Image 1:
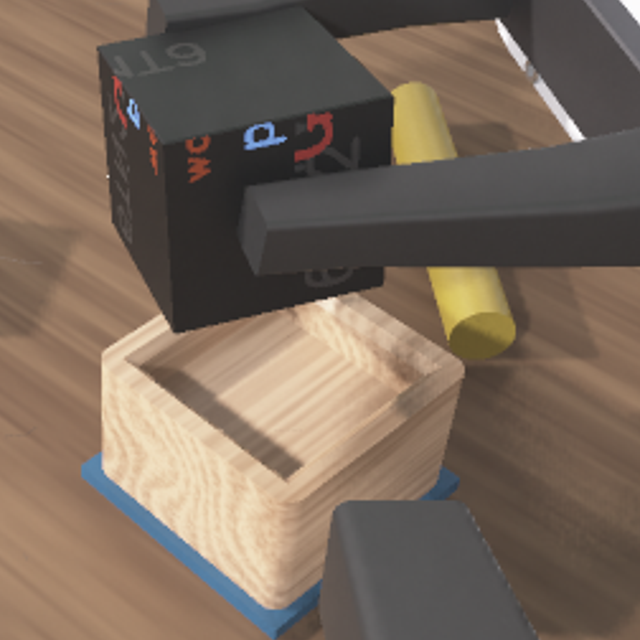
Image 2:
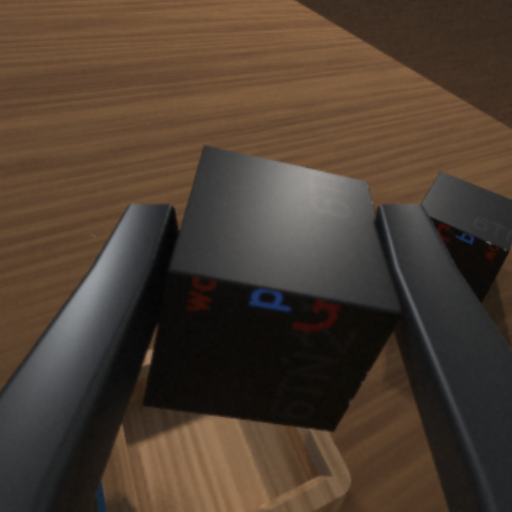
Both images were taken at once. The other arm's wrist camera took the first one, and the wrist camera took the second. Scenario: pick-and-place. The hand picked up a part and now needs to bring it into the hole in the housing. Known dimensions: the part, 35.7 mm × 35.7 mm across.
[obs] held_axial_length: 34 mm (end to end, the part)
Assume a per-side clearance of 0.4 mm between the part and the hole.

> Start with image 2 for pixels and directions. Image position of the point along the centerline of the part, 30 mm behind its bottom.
(283, 234)
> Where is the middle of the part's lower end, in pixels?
(246, 337)
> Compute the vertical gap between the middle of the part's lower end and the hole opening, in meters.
0.0229 m
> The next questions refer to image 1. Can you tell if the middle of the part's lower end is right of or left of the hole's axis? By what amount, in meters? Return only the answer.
left, 0.0087 m
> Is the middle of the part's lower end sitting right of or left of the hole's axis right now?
left
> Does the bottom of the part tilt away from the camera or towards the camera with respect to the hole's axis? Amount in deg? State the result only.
towards, 6°
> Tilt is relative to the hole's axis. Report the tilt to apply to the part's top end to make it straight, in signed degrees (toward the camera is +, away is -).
+6°
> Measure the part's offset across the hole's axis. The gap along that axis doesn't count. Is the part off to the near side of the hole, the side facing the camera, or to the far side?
far
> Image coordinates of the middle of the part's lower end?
(241, 254)
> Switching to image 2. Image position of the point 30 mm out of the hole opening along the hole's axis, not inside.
(219, 344)
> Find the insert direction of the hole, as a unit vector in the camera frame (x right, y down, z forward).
[-0.14, 0.82, 0.55]
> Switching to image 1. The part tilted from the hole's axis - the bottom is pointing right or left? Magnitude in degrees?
right, 5°
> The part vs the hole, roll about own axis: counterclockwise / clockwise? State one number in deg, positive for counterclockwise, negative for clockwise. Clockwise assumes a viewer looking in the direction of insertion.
-26
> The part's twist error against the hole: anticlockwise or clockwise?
The twist error is clockwise.
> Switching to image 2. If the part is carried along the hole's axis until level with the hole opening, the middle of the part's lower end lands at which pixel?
(239, 396)
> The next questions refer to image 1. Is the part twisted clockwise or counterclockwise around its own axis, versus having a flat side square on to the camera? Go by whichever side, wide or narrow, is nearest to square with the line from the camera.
counterclockwise
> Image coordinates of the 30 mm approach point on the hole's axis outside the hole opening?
(296, 233)
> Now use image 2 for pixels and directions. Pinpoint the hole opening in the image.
(212, 425)
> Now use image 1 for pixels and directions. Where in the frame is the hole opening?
(281, 362)
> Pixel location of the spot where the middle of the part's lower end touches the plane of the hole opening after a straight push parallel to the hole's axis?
(233, 350)
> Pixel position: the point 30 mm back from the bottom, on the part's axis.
(238, 93)
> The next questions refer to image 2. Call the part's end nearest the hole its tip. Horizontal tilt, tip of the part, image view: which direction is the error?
Left
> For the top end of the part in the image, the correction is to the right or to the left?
left
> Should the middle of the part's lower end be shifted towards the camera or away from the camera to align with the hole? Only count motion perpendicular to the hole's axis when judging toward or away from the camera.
towards
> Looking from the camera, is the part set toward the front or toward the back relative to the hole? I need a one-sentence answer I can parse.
It is set toward the back.
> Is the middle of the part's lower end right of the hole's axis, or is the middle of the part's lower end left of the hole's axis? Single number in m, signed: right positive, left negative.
0.0054
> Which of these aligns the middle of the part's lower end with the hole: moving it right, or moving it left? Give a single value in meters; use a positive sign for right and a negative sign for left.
-0.0054
